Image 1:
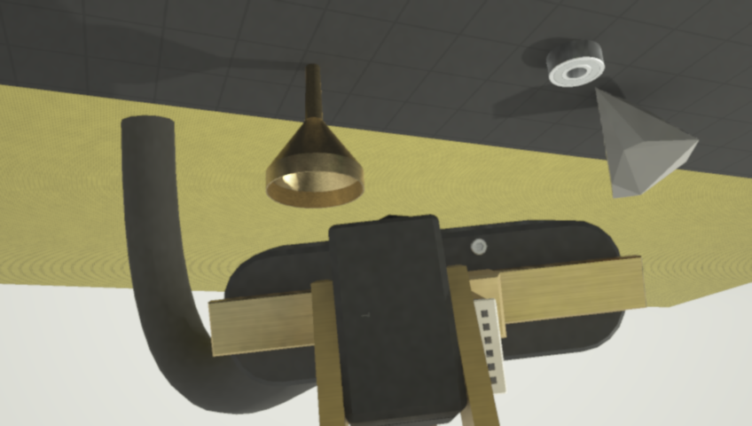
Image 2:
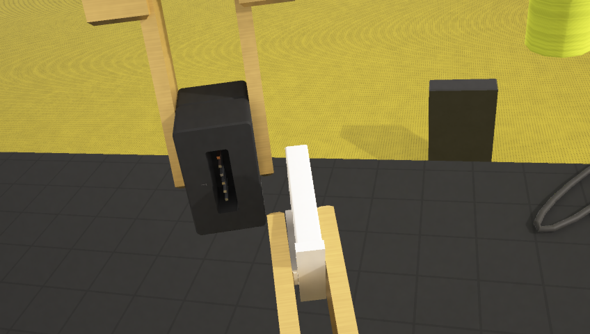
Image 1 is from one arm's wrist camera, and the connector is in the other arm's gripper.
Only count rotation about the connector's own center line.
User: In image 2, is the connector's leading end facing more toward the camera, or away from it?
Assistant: away
